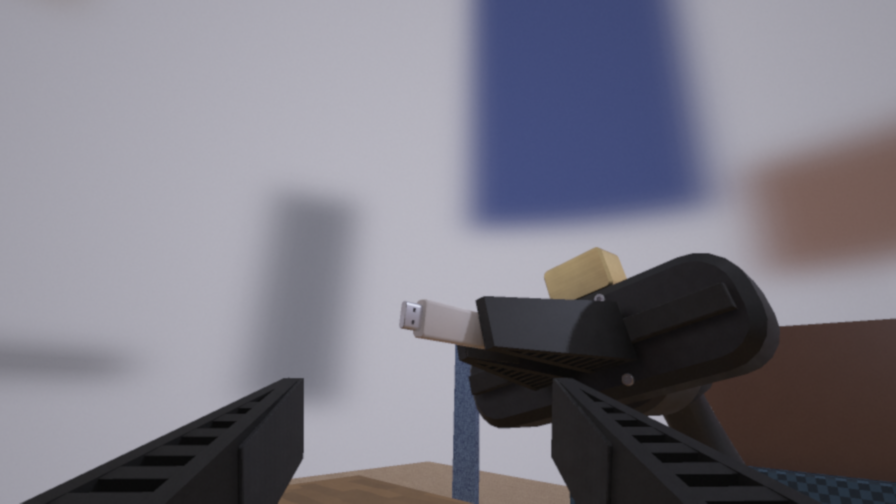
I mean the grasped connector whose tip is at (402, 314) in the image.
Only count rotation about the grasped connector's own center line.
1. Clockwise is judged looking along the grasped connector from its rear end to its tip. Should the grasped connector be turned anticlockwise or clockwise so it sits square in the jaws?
Clockwise
